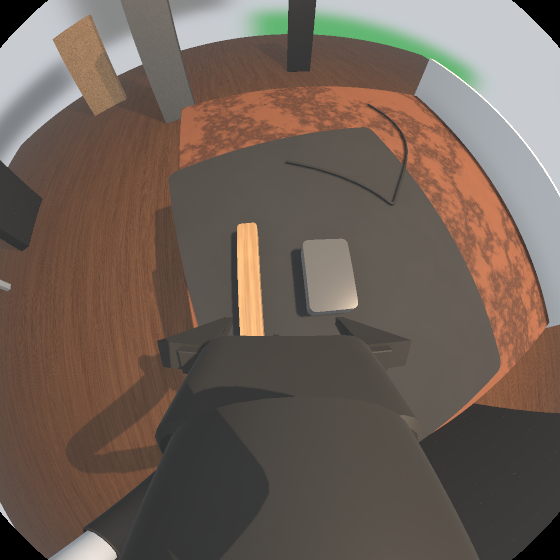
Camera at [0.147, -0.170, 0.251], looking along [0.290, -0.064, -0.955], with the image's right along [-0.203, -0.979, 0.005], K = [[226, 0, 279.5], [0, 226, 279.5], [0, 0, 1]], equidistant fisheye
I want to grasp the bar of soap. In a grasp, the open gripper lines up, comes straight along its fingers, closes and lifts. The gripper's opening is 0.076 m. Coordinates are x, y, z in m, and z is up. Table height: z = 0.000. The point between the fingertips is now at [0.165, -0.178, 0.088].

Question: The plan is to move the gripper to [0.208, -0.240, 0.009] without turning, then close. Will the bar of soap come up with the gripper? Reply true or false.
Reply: true

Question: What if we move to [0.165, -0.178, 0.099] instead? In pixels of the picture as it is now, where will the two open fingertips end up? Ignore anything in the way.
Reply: [228, 318] and [339, 318]

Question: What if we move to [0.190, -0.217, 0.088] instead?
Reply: [277, 279] and [372, 279]

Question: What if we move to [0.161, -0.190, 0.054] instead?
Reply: [254, 327] and [340, 327]

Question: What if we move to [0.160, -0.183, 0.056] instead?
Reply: [246, 329] and [334, 329]
